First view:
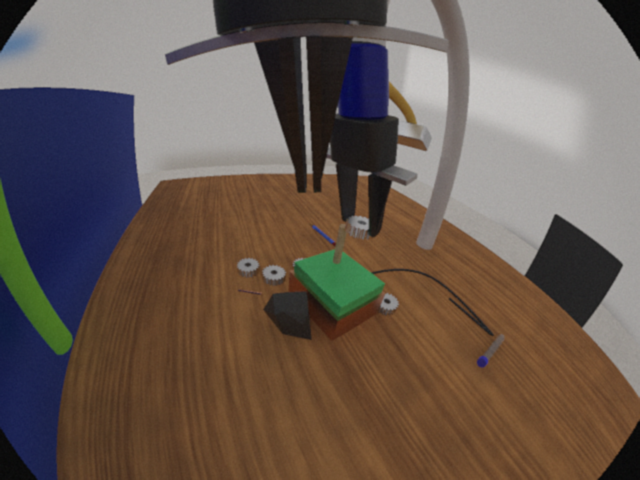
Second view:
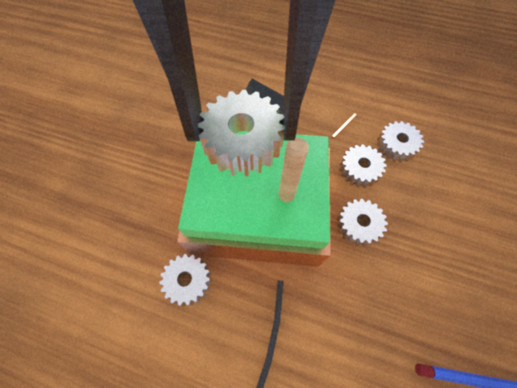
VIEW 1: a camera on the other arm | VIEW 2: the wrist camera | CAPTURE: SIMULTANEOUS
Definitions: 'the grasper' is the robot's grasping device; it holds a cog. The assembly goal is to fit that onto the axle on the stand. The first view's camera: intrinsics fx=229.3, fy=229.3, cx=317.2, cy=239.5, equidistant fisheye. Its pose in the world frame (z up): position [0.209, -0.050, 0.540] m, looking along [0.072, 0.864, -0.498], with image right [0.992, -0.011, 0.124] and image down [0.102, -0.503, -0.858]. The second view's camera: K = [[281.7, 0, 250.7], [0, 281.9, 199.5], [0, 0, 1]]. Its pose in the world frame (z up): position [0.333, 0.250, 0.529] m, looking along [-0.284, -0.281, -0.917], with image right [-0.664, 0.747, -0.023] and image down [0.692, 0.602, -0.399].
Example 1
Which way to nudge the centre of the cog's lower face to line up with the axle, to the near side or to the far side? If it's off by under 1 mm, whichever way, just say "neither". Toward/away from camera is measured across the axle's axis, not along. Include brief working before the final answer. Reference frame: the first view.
The first view: bottom at (359, 232), axle at (343, 225)
The second view: bottom at (242, 141), axle at (297, 144)
Let g be the gap along the axis, d the offset away from the first view's camera, and s the offset to the right in the first view
s ≈ 21.4 mm
In the first view it looks -4.6 mm out along the axis: 0.91 g + 0.42 d - 0.02 s = -4.6
In the second view it looks -3.4 mm out along the axis: 0.58 g - 0.54 d - 0.62 s = -3.4
Solving: g = 2.6 mm, d = -15.5 mm
So: Far side

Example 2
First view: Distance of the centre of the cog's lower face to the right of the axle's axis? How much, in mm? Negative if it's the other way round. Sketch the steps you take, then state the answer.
Bottom at (359, 232), axle at (343, 225)
Gap along the axis ≈ 2.6 mm
Pushed straight on, it lands at (359, 234)
Its miss has a component of 17.0 px right
Scale that way ≈ 0.8 px/mm
Offset = 17.0 / 0.8 = 21.2 mm
So: 21.2

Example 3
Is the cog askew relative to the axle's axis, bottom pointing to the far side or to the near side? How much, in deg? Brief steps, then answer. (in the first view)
If it were straight, the cog would be seen about 64° from end-on
It's seen about 64° from end-on
Its top leans 64 - 64 = 0°
So: 0 degrees
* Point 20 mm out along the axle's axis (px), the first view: (346, 210)
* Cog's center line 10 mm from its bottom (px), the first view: (361, 224)
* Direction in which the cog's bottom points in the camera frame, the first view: [-0.13, 0.86, 0.50]
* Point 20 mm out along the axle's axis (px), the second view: (304, 116)
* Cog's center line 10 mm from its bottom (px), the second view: (241, 128)
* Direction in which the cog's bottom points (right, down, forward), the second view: [0.03, 0.40, 0.92]
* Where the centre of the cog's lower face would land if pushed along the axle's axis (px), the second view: (243, 144)
